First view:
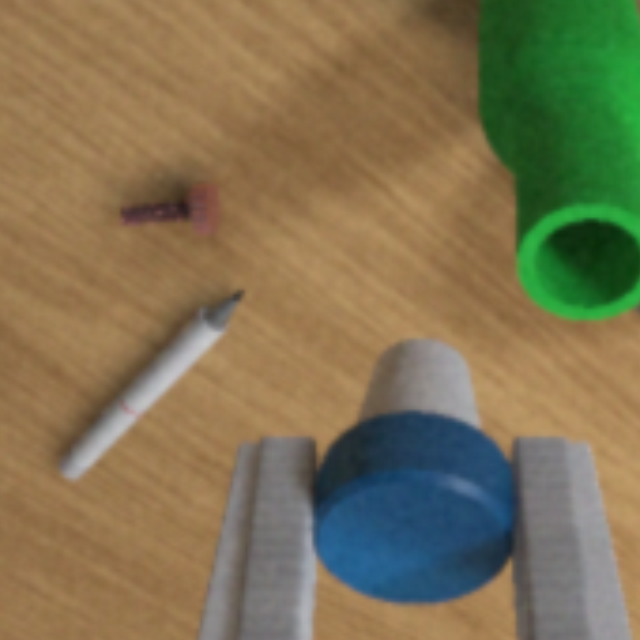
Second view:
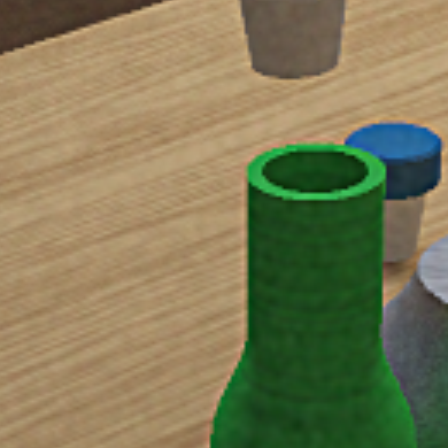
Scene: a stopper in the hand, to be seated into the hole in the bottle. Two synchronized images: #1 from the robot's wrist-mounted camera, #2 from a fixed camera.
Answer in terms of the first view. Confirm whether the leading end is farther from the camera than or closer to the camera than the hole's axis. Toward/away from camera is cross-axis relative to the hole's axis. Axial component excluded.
closer
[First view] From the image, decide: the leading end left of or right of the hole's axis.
left
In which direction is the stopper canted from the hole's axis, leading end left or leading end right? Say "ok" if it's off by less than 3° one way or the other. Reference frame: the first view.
ok
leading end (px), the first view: [420, 375]
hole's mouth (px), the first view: [589, 264]
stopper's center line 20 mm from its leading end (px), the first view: [415, 477]
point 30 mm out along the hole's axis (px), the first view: [602, 390]
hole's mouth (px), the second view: [315, 170]
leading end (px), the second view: [295, 63]
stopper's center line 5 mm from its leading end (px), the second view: [294, 32]
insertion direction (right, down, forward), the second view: [0.08, 0.88, 0.47]
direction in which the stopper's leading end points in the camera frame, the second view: [0.12, 0.89, 0.44]
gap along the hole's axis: 30.5 mm
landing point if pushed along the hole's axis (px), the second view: [294, 237]
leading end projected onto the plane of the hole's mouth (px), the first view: [430, 249]
